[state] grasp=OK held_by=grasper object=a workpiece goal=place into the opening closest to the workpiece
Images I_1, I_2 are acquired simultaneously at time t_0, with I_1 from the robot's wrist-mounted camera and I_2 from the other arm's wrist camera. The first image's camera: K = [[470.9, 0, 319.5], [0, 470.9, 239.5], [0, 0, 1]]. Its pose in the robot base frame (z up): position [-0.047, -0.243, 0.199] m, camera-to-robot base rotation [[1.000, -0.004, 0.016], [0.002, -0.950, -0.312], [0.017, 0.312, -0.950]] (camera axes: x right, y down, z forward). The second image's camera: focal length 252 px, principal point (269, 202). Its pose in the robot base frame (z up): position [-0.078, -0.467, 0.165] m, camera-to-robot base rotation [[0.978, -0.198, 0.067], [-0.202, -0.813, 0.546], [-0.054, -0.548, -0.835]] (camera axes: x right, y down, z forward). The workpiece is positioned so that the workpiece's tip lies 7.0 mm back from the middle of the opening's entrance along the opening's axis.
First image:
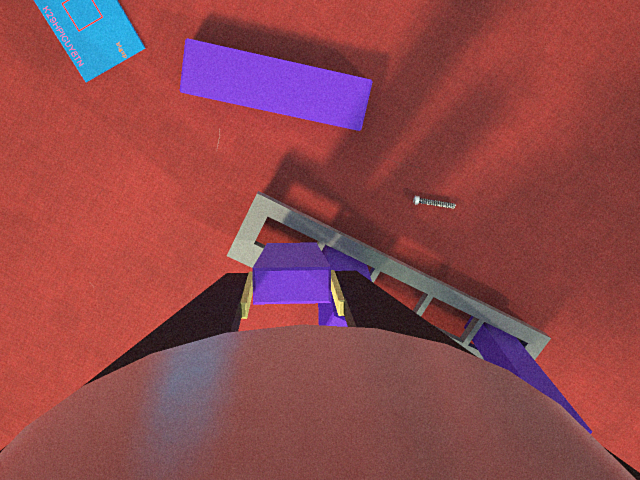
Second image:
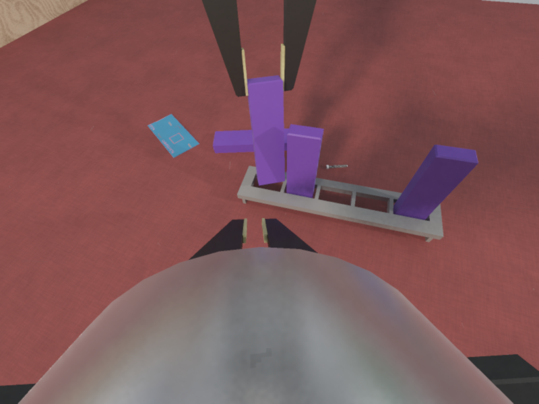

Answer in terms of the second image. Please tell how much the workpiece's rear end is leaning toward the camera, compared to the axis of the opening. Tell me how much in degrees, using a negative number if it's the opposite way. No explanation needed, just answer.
-13.8
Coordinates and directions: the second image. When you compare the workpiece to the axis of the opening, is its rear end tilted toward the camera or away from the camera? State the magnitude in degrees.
13.8° away
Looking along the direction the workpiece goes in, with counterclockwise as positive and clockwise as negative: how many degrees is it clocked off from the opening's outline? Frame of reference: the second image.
27.3°
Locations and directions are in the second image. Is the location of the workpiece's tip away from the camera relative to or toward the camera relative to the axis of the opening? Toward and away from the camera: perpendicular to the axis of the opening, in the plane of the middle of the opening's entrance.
Toward
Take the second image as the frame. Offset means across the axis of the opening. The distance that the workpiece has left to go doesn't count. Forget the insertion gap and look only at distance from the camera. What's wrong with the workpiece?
Too close to the camera.
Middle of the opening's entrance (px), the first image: (286, 242)
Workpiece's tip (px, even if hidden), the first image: (291, 254)
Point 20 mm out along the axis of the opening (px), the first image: (284, 256)
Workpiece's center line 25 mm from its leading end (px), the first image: (291, 260)
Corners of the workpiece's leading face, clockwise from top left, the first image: (269, 244), (314, 244), (314, 263), (269, 264)
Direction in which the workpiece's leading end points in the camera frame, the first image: [-0.06, -0.08, 0.99]
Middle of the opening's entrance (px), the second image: (267, 182)
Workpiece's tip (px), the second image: (270, 180)
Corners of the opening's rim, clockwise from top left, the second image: (255, 173), (284, 178), (280, 192), (250, 186)
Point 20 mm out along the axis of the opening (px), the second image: (266, 168)
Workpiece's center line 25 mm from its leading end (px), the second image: (269, 157)
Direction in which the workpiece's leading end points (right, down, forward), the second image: [0.06, 0.73, 0.68]
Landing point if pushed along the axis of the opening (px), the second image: (271, 184)
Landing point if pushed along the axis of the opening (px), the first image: (292, 249)
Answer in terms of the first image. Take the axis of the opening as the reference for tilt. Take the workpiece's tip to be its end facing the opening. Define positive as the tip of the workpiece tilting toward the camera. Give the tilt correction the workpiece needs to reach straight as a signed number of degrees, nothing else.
13.8
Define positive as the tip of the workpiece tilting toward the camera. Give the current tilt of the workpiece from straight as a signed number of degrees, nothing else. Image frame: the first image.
-13.8
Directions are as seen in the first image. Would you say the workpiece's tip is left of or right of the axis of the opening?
Right
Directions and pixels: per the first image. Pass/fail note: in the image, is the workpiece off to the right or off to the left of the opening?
Off to the right
